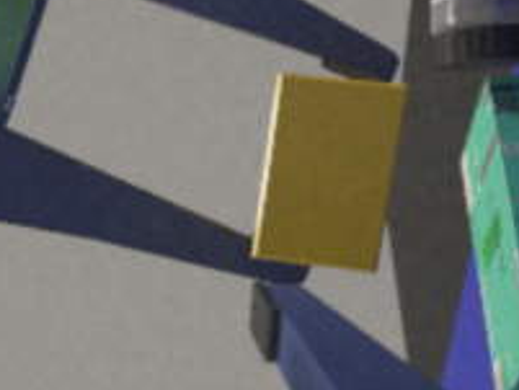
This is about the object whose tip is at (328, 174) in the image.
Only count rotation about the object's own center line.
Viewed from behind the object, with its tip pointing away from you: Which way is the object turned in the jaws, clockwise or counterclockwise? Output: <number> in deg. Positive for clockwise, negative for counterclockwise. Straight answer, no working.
+14
